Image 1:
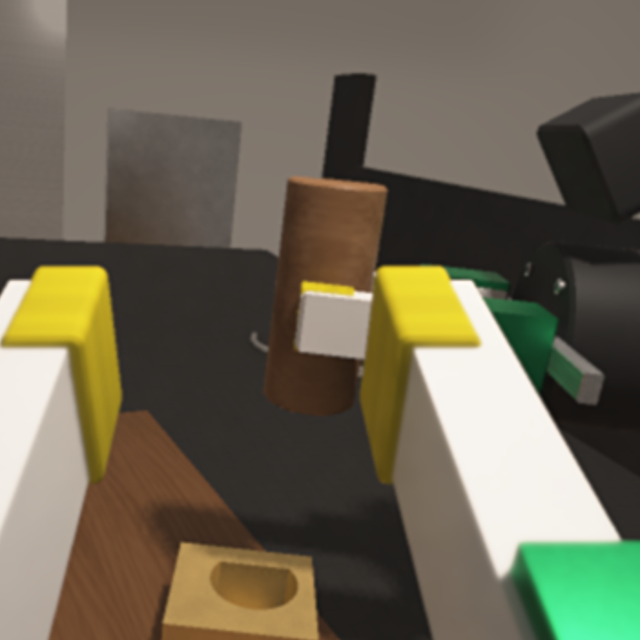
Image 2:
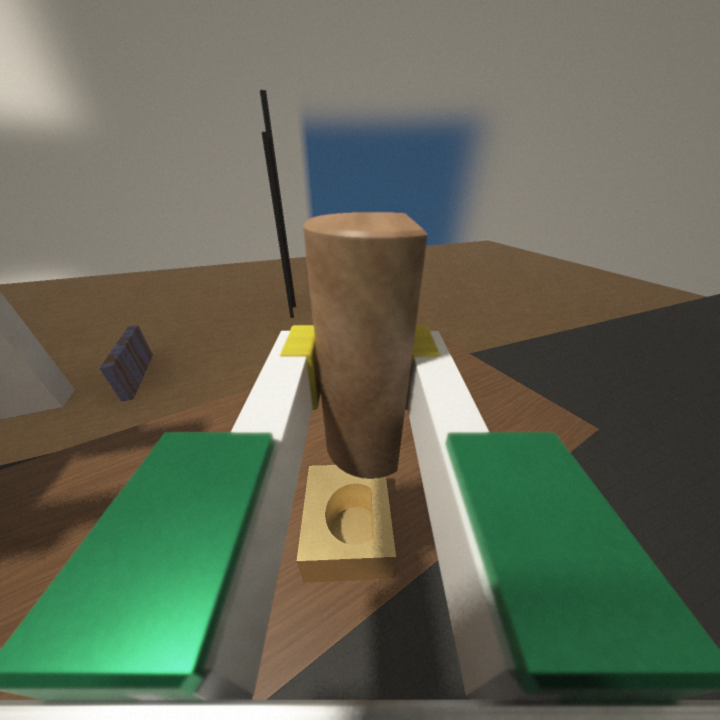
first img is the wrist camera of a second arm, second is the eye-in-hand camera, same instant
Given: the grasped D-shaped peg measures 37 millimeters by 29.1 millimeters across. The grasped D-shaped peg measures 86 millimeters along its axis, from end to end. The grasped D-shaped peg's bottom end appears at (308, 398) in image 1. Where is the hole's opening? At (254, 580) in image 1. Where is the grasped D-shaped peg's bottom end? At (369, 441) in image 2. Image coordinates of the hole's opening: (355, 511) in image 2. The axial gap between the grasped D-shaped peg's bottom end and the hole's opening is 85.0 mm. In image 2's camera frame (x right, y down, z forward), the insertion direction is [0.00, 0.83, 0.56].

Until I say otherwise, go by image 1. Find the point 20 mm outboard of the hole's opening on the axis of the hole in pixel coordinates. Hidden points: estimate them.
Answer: (258, 541)
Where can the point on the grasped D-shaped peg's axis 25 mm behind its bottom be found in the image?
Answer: (316, 339)
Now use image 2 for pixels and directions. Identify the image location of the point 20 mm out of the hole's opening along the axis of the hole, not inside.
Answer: (354, 494)
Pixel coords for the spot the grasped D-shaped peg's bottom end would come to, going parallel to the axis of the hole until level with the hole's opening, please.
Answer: (366, 533)
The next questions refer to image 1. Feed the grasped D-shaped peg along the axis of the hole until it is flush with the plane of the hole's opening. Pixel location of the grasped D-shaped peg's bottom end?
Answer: (284, 574)
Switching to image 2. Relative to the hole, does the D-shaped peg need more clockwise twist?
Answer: No.
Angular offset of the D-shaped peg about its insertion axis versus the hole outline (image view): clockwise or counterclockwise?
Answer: clockwise
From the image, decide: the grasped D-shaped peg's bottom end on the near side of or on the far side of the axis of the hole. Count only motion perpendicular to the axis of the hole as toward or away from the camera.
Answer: Near side
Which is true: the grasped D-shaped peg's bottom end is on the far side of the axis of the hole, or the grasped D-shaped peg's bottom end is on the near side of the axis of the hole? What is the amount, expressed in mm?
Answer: 13.1 mm to the near side
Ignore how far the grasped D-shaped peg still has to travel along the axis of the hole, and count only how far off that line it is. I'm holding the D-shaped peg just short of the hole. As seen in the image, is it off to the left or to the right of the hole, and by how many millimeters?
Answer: To the right, 7.1 mm
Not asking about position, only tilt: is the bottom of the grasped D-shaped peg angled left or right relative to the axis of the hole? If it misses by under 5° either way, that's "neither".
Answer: neither
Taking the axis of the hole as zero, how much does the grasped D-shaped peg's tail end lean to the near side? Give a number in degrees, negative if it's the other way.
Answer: 0
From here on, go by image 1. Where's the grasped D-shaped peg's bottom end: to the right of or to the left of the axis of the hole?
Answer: Right
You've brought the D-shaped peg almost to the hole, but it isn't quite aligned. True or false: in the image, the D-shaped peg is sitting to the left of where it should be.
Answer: False
